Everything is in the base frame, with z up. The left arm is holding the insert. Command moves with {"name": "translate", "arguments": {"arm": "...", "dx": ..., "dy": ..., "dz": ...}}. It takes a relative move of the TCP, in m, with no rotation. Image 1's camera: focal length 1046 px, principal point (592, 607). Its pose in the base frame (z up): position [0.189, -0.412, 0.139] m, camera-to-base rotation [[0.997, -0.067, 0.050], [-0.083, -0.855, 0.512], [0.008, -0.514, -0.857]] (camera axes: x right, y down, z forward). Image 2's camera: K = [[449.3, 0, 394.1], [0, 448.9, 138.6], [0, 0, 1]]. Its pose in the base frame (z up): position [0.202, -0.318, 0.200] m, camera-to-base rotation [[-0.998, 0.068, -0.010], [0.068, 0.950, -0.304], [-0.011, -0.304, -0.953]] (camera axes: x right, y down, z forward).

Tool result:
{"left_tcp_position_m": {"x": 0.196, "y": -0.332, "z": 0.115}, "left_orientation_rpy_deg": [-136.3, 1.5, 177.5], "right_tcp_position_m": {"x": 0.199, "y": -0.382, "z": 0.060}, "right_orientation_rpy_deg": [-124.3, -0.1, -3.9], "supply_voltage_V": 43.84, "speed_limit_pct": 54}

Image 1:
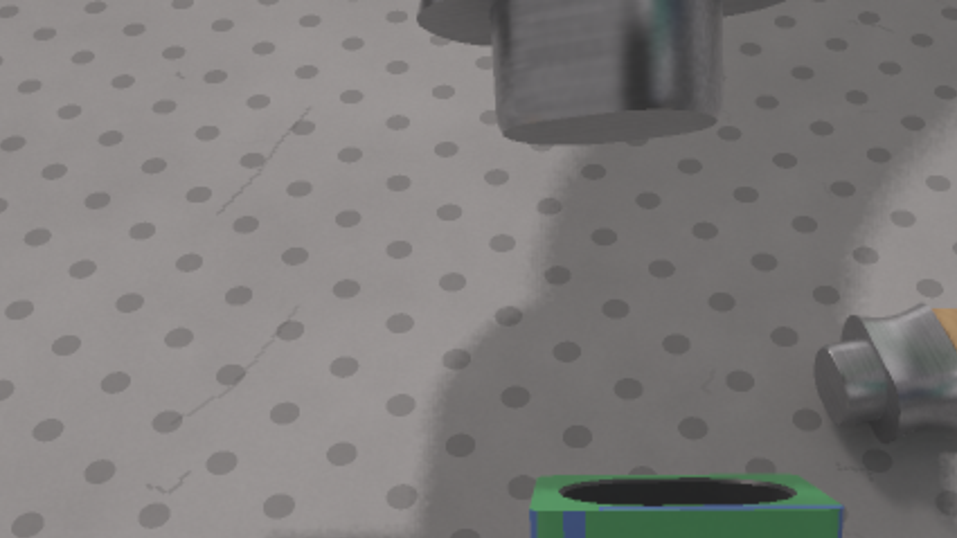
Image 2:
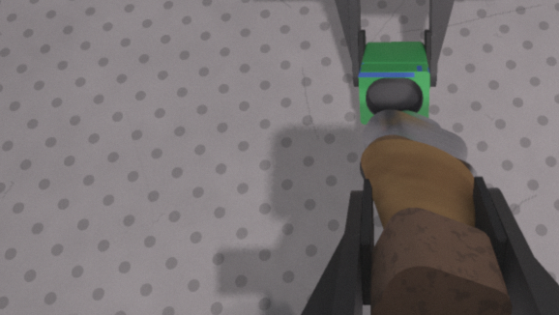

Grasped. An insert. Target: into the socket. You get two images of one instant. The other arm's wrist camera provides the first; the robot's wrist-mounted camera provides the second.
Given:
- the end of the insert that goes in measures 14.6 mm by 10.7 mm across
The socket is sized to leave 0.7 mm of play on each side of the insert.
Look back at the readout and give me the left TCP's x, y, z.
{"x": 0.196, "y": -0.332, "z": 0.115}

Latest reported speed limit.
54%
